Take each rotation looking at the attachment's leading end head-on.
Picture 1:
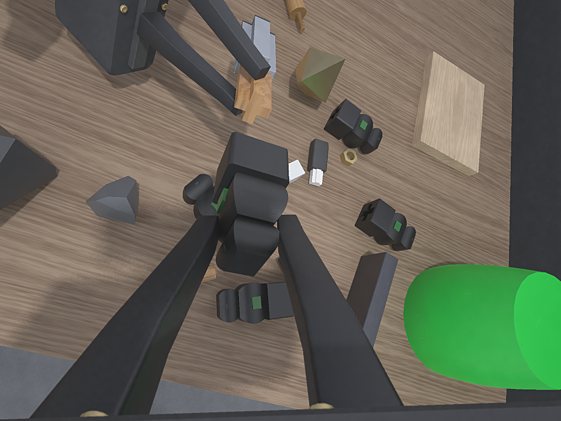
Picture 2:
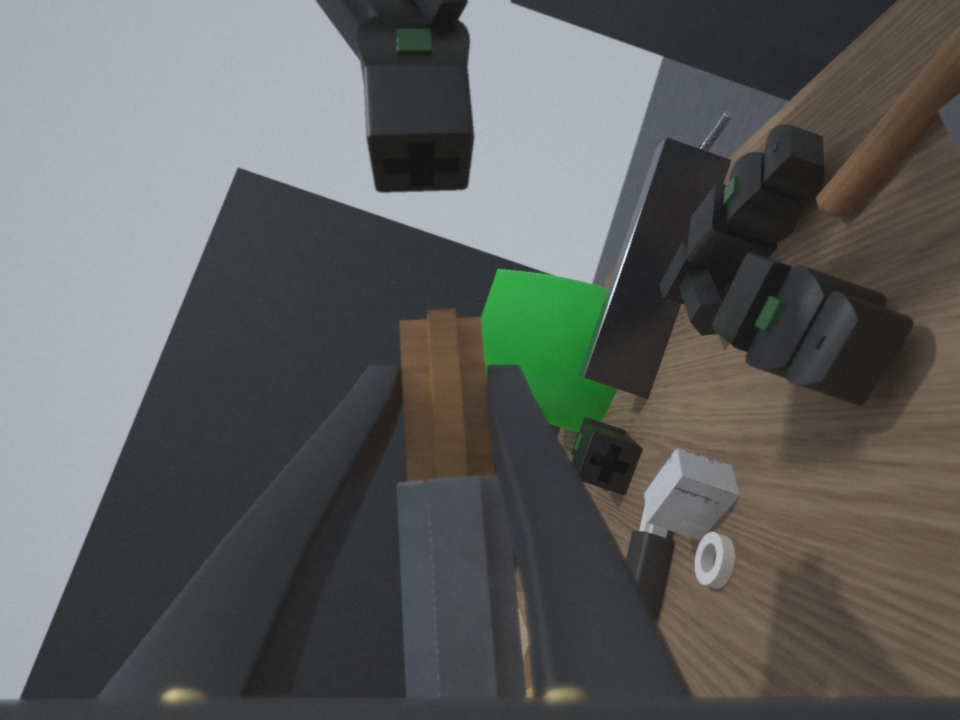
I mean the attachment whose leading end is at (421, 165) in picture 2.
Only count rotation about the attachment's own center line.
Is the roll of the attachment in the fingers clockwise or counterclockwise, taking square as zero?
counterclockwise
